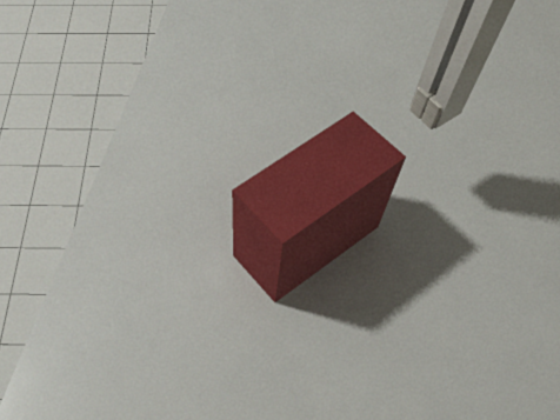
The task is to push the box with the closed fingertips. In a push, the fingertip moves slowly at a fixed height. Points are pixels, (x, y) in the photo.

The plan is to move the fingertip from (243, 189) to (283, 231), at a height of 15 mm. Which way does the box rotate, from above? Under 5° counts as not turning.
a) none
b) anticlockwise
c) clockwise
b
